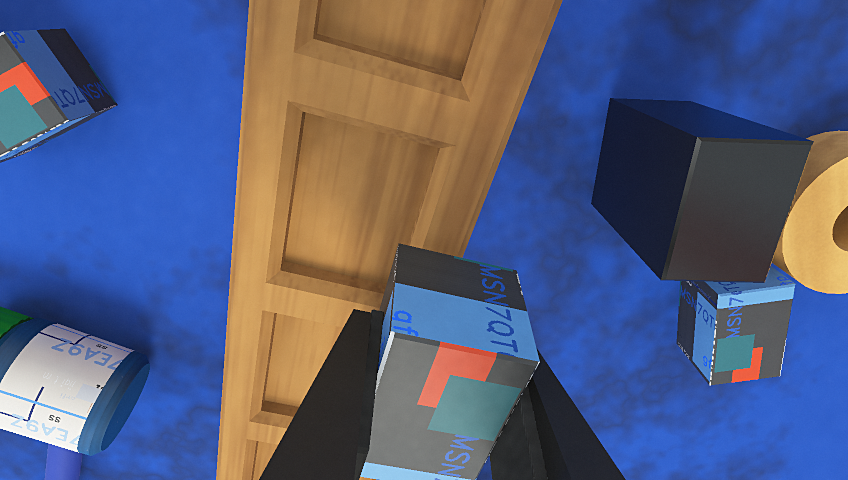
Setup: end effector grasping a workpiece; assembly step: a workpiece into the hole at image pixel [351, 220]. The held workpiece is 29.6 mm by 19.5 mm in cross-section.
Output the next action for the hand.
Tilt the workpiece's back end 3 degrees further from the camera, pivoting on its leading end. Shift the workpiece 16.2 mm to the left and 13.1 mm nearer to the camera. Then push it straight in.
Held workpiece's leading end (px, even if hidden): (433, 324)
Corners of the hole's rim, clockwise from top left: (299, 116), (440, 153), (393, 303), (277, 277)
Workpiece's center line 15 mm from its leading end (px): (434, 391)
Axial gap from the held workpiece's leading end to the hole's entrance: 8.8 mm
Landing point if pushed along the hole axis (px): (434, 291)
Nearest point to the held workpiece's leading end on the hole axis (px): (343, 250)
